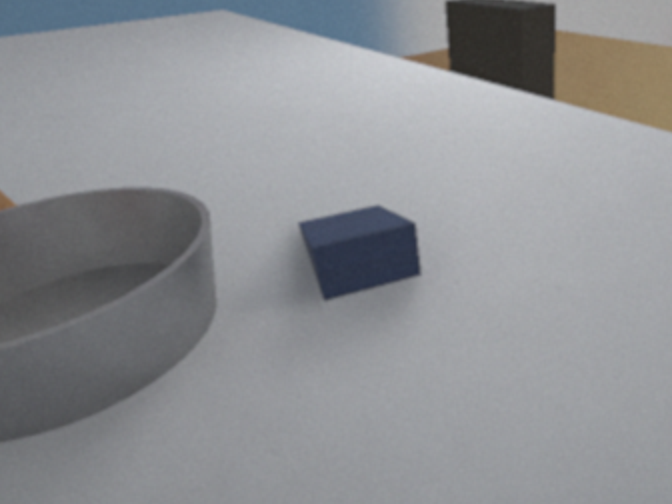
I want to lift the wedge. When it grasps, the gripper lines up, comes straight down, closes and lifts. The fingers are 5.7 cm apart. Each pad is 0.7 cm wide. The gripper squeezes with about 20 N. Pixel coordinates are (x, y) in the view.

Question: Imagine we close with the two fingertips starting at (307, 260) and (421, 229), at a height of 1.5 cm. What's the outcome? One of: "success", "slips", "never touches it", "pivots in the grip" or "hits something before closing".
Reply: success
